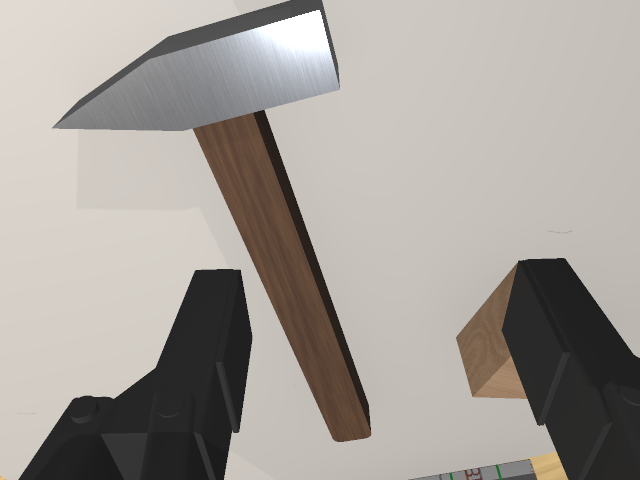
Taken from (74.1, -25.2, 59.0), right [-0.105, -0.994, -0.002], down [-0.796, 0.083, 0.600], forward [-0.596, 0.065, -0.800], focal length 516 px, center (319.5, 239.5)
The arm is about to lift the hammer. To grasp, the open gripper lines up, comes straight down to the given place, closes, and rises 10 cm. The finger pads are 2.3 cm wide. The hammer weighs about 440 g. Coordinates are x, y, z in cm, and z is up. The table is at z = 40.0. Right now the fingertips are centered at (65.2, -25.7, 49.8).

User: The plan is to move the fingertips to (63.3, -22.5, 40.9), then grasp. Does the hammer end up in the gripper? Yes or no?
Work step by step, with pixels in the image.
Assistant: Open fingertips: (203, 191) and (360, 185)
Their height above the table: 0.9 cm
Way in: clear.
The fingers overlap it by 1.0 cm from their tips.
Width at the pads: 3.1 cm
Once gripped, the pads press on it head-on.
Weight: about 440 g
Center of mass: (232, 108), 3.6 cm horizontally from the middle of where it's gripped
The pads can hold that.
Answer: Yes
